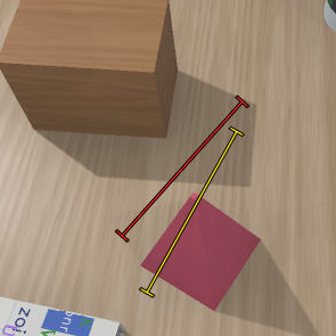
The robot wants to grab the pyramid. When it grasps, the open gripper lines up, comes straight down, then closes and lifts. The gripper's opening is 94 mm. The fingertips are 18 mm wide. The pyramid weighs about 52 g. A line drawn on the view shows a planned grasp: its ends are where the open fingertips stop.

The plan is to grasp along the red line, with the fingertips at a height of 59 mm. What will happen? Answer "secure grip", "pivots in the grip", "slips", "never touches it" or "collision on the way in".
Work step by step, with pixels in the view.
Open fingertips: (122, 235) and (242, 101)
Way in: clear.
Between the pads: nothing. They close 4 mm to the side of it.
Answer: never touches it
